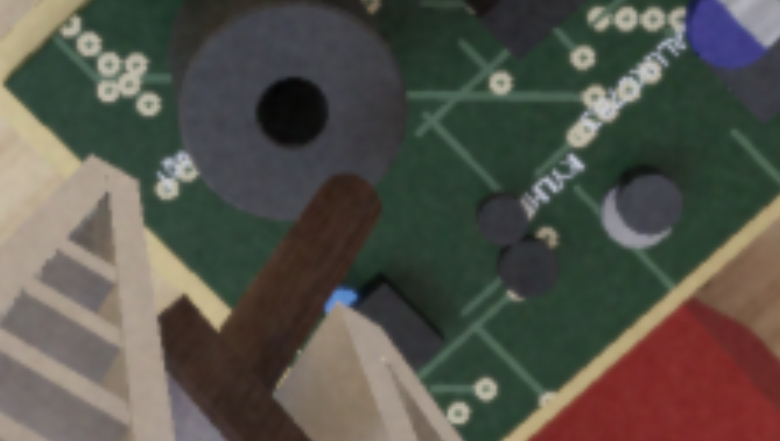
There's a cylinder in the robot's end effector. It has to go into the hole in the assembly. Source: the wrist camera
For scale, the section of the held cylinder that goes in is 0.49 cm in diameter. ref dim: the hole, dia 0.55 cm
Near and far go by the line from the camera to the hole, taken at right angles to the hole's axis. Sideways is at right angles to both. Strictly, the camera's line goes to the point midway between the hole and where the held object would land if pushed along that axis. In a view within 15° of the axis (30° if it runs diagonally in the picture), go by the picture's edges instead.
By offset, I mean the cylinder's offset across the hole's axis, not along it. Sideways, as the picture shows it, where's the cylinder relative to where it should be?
Too far right
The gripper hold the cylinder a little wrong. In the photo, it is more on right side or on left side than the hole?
Right side
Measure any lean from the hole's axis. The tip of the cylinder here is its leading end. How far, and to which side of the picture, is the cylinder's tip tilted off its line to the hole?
19° to the right
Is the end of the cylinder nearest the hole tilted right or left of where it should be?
right
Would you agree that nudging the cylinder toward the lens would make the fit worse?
No
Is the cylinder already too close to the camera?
No
